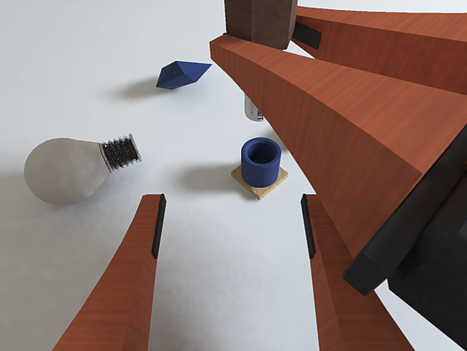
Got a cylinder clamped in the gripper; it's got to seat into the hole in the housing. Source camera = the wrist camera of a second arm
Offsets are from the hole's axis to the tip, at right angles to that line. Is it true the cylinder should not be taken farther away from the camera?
Yes
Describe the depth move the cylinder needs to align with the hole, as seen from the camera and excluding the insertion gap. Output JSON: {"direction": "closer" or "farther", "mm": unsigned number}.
{"direction": "closer", "mm": 3.9}
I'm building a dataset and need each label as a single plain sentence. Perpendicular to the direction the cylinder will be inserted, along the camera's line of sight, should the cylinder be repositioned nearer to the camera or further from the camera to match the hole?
It should be repositioned nearer to the camera.
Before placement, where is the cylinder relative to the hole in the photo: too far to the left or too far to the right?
It's too far to the left.
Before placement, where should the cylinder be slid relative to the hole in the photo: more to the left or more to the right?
It should be slid more to the right.
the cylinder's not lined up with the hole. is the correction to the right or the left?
to the right
